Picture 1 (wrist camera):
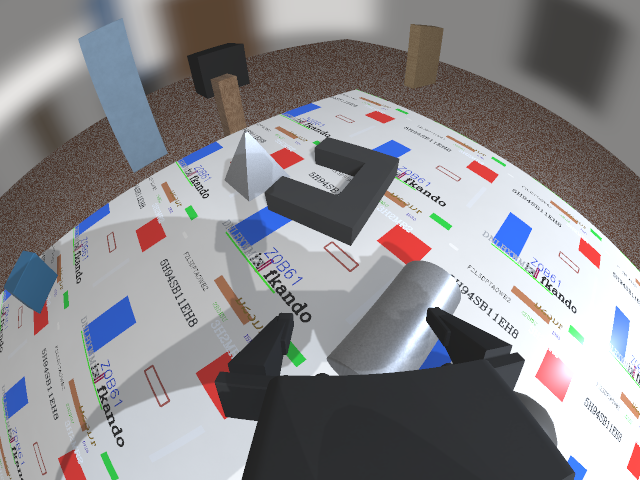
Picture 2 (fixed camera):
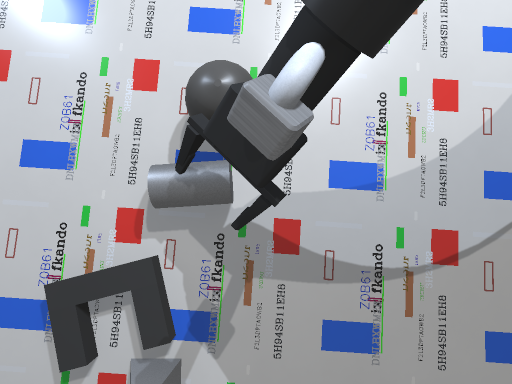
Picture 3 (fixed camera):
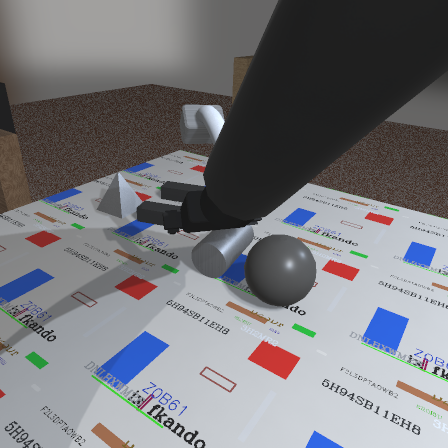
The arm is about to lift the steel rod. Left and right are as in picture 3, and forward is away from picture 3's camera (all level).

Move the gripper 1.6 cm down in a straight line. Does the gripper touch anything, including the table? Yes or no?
Yes
